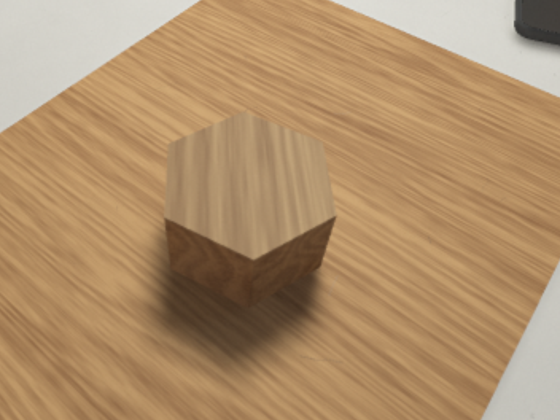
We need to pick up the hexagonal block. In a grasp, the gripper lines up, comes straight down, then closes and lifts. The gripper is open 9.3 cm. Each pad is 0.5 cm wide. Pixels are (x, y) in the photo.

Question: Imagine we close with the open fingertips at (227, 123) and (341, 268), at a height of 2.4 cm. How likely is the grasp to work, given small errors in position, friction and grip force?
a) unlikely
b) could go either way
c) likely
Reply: c
